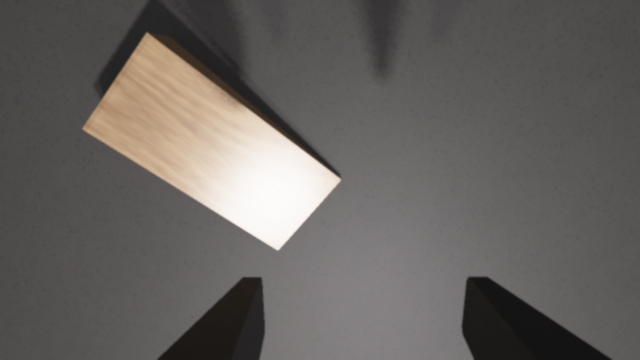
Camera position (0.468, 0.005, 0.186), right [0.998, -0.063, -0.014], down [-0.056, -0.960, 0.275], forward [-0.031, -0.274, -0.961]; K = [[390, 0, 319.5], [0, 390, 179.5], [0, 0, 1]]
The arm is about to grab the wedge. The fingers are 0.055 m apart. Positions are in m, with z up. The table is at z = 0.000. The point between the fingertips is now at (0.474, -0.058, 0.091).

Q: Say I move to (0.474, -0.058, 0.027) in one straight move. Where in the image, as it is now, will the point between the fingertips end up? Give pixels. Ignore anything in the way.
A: (349, 217)

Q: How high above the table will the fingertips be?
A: 0.027 m

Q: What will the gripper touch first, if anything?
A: Nothing

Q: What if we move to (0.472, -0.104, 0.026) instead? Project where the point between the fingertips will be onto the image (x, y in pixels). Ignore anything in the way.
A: (347, 308)

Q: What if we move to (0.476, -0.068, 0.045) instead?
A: (357, 258)
